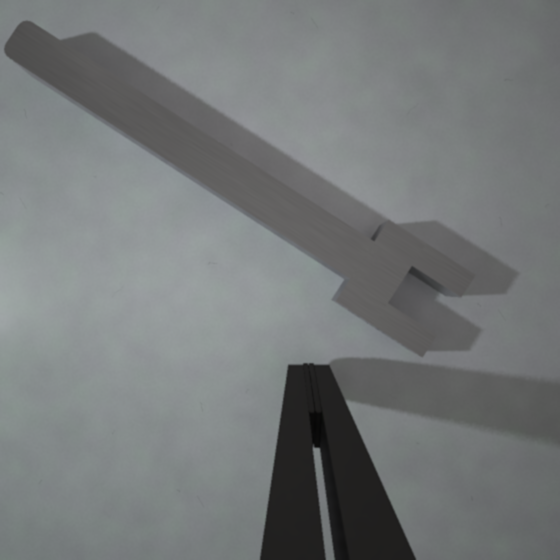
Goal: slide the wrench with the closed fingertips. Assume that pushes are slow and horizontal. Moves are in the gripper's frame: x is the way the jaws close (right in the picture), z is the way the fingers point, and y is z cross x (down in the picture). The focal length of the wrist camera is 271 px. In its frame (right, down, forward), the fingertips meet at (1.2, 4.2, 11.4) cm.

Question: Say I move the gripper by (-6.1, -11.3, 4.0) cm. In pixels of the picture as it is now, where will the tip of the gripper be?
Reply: (165, 98)

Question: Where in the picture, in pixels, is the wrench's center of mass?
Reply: (247, 189)

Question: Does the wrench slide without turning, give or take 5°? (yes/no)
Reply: no
